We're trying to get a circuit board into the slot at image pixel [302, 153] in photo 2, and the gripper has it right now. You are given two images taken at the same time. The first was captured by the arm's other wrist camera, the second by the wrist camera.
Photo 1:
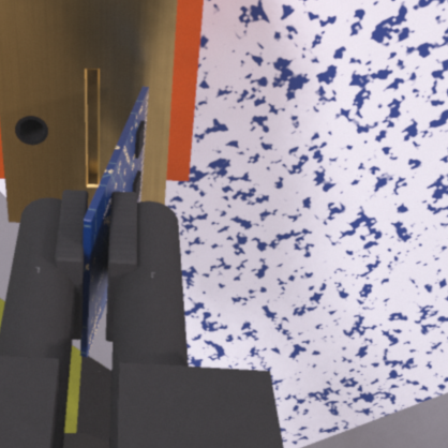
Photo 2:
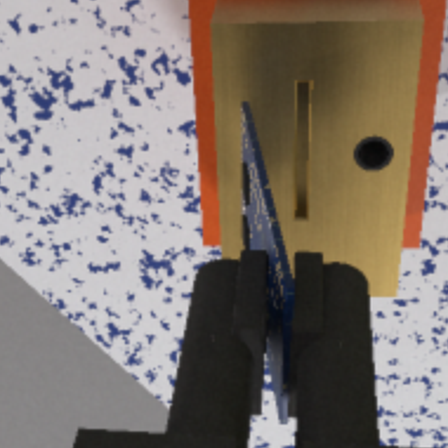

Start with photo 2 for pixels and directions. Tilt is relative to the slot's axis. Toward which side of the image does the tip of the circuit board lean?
Left
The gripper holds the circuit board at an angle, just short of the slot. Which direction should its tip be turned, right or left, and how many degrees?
Right, 11 degrees
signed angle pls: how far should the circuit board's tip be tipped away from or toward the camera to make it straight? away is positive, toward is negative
+4°
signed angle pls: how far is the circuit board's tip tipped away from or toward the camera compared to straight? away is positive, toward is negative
-4°
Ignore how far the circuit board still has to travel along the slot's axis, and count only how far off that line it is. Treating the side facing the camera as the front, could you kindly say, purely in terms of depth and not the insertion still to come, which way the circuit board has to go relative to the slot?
Toward the front
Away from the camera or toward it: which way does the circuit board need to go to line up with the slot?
toward
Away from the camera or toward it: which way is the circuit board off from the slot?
away
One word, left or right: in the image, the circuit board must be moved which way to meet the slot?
right
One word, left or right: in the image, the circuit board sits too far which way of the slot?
left
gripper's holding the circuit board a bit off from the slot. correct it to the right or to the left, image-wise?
to the right
